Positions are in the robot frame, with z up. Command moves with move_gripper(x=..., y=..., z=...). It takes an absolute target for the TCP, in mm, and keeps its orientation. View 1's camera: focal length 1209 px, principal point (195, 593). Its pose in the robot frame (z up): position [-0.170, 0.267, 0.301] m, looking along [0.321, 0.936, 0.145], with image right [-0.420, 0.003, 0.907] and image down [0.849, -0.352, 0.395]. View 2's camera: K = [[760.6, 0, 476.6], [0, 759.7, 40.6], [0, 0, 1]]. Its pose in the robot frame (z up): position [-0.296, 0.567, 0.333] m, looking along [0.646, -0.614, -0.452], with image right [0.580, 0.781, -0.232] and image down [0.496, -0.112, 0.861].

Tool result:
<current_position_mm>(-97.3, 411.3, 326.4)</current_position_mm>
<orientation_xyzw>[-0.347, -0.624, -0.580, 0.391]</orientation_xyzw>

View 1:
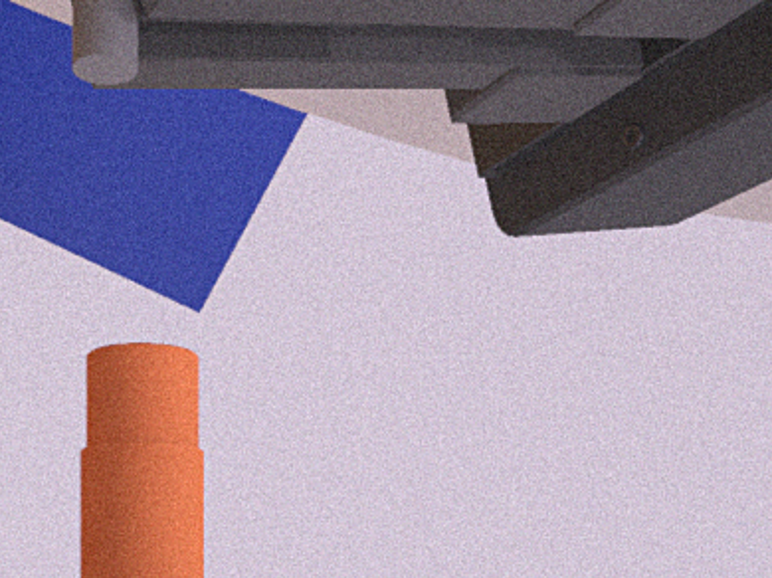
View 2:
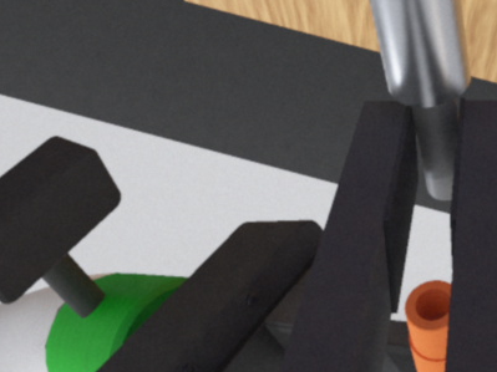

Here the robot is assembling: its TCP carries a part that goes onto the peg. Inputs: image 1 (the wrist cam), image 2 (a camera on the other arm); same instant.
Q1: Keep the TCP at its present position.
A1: move_gripper(x=-97.3, y=411.3, z=326.4)
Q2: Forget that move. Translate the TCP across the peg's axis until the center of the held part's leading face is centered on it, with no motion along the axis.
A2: move_gripper(x=-92.5, y=417.6, z=322.3)
